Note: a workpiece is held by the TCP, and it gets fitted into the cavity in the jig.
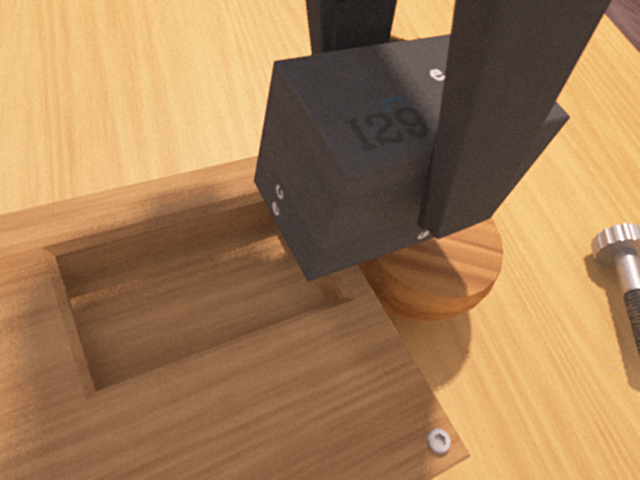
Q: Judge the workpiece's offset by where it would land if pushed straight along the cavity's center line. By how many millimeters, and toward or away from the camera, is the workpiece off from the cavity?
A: 27.6 mm away from the camera.
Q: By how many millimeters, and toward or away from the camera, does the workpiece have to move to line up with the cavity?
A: 27.6 mm toward the camera.
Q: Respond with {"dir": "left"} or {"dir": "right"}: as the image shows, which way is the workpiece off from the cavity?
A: {"dir": "right"}
